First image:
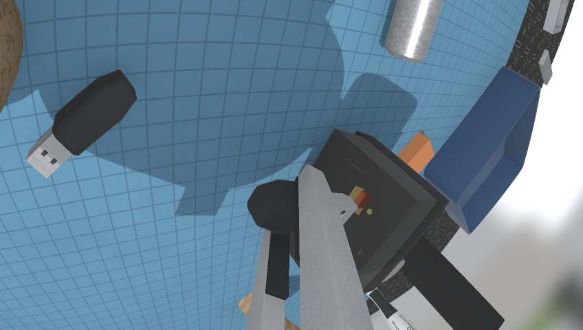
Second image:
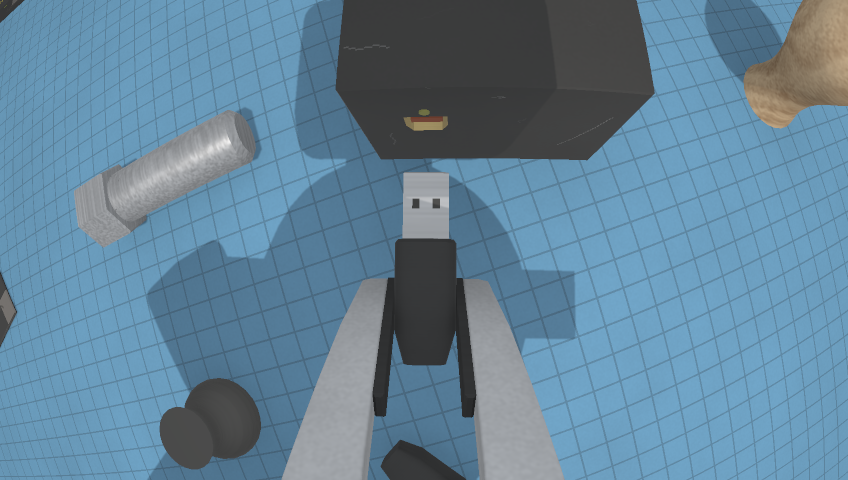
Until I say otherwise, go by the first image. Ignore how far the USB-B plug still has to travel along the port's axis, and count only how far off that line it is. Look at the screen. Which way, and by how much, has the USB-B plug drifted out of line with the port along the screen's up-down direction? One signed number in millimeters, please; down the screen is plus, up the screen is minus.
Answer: +3.0 mm
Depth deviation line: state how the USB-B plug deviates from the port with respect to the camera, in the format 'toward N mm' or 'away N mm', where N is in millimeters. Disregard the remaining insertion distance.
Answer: toward 3.1 mm
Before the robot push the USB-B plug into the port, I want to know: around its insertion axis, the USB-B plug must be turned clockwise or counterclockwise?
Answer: Counterclockwise
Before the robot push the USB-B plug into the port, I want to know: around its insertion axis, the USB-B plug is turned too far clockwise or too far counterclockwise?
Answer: Too far clockwise
